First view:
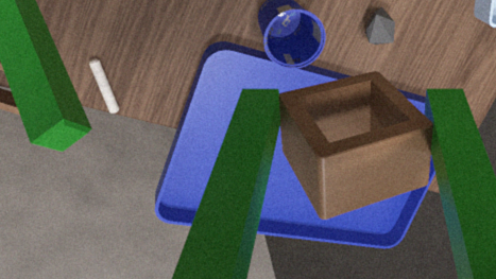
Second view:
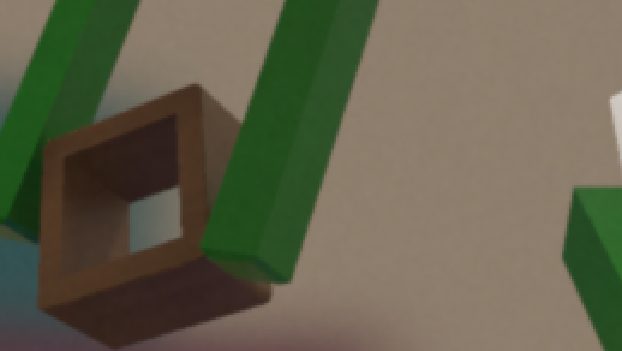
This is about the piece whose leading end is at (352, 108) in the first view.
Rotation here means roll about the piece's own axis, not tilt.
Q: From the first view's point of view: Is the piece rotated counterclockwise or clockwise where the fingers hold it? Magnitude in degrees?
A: counterclockwise, 25.0°

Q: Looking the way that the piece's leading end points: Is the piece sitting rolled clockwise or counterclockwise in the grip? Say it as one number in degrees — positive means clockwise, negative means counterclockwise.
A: 25.0

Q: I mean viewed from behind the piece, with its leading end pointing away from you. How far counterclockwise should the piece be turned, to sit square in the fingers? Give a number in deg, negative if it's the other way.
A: 25.0

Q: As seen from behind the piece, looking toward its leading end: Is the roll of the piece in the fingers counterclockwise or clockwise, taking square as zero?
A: clockwise
